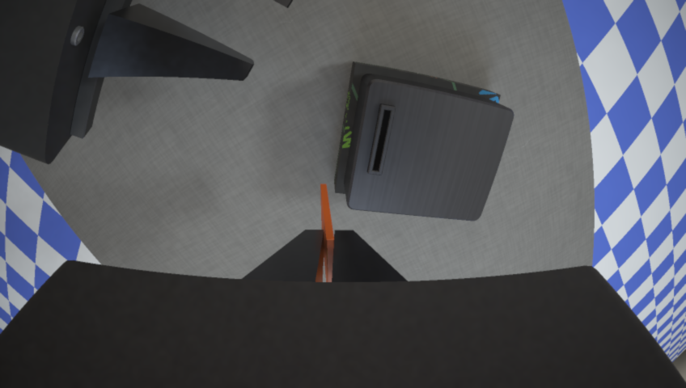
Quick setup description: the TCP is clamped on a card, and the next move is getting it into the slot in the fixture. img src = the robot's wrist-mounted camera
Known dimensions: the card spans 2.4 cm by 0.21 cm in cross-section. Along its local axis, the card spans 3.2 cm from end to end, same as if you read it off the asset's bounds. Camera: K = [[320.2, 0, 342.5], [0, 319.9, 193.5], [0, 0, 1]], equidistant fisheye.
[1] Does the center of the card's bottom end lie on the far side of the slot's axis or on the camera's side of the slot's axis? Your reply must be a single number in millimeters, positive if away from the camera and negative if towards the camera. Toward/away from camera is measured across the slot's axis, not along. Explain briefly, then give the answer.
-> Leading end at (323, 212), slot at (381, 141)
Gap along the axis ≈ 10.0 mm
Pushed straight in, it lands at (323, 199)
Its miss has a component of 45.0 px away from the camera
Scale that way ≈ 2.38 px/mm
Offset = 45.0 / 2.38 = 18.9 mm
So: +18.9

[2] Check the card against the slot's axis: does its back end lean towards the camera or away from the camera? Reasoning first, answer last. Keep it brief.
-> If it were straight, the card would be seen about 31° from end-on
It's seen about 33° from end-on
Its back end leans 33 - 31 = 2° away from the camera, so its leading end points towards the camera
So: Away

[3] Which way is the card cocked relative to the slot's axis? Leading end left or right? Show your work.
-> Leading end at (323, 212)
30 mm back along its center line: (330, 267)
If it were straight, that would be at (324, 264)
The difference has a component of 4.5 px right
At about 3.37 px/mm, that's 4.5 / 3.37 = 1.3 mm
Its back end leans asin(1.3 / 30) = 2° that way, so its leading end points left
So: Left

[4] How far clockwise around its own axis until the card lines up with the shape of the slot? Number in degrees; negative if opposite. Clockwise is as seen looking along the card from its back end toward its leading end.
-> +8
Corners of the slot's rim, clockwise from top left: (384, 109), (391, 110), (378, 171), (372, 170)
